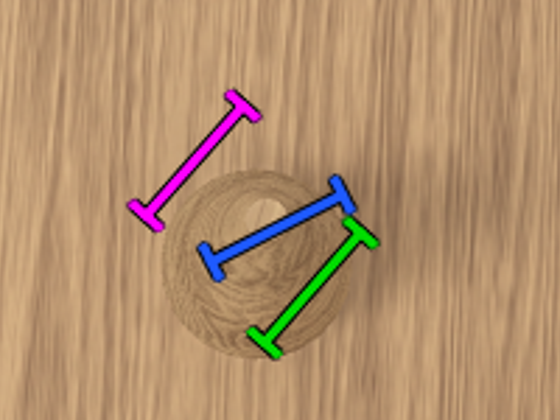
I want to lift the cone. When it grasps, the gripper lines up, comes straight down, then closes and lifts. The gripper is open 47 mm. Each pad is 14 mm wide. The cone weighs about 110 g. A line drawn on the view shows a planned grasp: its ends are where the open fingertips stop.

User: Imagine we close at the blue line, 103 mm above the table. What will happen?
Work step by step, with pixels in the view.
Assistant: Open fingertips: (211, 262) and (342, 194)
Way in: clear.
The fingers overlap it by 20 mm from their tips.
Width at the pads: 22 mm
Once gripped, the pads press on it about 15° from head-on.
Weight: about 110 g
Center of mass: (259, 252), 2 mm horizontally from the middle of where it's gripped
The pads can hold that.
Answer: It's held firmly, and lifts cleanly.
